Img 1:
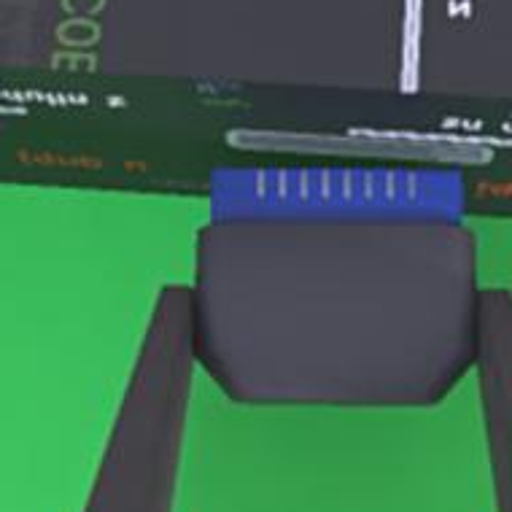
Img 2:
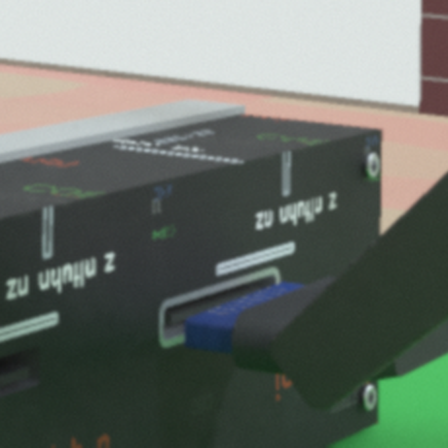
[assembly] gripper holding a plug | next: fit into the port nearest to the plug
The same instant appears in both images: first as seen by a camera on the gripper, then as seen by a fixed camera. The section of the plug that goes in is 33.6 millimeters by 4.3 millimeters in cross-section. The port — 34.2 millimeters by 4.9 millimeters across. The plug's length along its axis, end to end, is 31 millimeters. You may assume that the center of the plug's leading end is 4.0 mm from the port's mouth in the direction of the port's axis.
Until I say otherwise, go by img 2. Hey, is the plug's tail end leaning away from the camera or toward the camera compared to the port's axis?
Away
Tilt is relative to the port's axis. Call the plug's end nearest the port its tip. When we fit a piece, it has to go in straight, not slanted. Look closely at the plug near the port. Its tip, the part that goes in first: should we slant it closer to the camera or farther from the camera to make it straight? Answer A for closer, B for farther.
B
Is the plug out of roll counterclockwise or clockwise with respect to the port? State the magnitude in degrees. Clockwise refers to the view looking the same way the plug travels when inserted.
0 degrees
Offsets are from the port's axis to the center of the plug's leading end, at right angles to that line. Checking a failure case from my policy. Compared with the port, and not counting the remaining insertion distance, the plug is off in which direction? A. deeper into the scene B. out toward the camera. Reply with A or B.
B
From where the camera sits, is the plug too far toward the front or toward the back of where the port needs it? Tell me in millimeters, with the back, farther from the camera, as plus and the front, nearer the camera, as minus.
-2.8 mm
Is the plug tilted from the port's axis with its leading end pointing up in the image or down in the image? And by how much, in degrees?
Down, 1 degree
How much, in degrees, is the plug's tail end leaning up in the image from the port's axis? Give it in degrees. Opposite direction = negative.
1
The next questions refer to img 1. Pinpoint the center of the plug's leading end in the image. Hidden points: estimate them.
[336, 173]
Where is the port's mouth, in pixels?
[359, 147]
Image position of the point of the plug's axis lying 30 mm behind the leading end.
[334, 396]
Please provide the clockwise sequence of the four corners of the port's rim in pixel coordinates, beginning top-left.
[233, 132], [486, 149], [482, 161], [236, 144]
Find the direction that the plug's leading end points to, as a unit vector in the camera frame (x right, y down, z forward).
[0.02, -0.93, 0.37]
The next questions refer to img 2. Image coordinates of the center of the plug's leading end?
[234, 313]
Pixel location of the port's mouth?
[221, 305]
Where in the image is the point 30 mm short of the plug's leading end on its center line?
[425, 340]
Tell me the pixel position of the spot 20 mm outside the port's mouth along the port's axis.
[340, 325]
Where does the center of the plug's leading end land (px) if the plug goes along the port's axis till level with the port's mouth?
[211, 309]
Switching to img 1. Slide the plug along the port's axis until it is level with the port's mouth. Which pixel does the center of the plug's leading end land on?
[338, 145]
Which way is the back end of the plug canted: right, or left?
It's canted right.
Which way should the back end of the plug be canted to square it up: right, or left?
It should be canted left.
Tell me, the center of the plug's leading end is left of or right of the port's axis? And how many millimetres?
Left, 2.9 mm
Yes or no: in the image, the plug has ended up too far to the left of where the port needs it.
Yes
